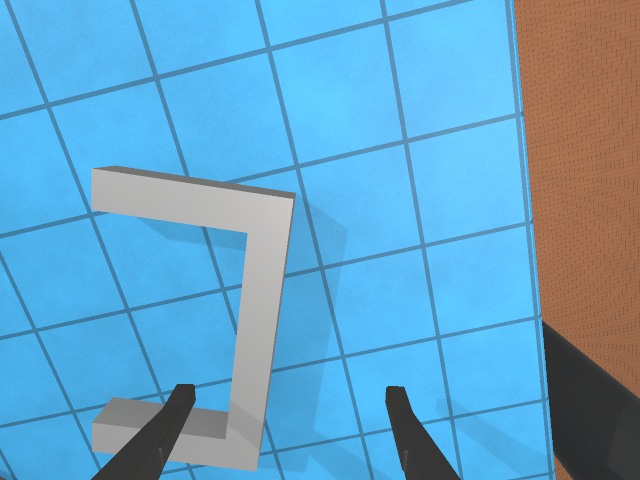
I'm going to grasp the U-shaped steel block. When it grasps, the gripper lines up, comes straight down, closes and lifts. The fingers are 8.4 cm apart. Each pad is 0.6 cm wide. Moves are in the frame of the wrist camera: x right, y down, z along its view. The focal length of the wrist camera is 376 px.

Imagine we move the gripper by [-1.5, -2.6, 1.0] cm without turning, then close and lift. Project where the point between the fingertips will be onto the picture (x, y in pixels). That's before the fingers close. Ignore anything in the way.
[261, 329]

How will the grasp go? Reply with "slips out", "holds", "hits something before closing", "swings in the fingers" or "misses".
holds

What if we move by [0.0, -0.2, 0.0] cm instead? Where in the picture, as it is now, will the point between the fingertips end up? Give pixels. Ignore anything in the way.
[290, 388]
